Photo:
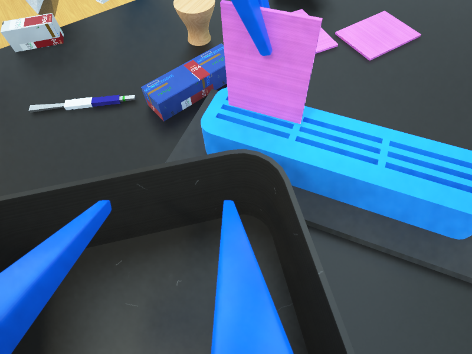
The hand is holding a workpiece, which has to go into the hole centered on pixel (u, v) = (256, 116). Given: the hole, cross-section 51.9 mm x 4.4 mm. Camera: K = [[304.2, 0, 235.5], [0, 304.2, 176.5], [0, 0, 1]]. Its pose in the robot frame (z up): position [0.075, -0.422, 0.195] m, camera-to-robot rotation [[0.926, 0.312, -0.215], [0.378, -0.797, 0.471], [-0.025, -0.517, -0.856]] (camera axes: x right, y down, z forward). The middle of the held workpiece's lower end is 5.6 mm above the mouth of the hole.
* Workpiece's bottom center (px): [264, 113]
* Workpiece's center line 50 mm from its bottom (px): [267, 45]
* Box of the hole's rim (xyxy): [220, 104, 294, 129]
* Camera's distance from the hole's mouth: 21.2 cm
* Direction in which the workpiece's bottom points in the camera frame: [0.04, 0.52, 0.85]
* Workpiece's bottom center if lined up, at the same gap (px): [256, 110]
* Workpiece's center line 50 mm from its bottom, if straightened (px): [269, 46]
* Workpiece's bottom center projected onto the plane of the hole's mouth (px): [263, 118]

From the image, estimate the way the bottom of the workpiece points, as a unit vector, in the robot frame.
[0.02, 0.00, -1.00]

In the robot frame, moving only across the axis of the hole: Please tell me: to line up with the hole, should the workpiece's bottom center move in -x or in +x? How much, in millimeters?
-x, 5.3 mm

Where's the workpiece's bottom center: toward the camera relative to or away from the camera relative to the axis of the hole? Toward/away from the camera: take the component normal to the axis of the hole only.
Toward

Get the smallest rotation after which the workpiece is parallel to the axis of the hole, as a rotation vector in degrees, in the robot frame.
[0, 1, 0]
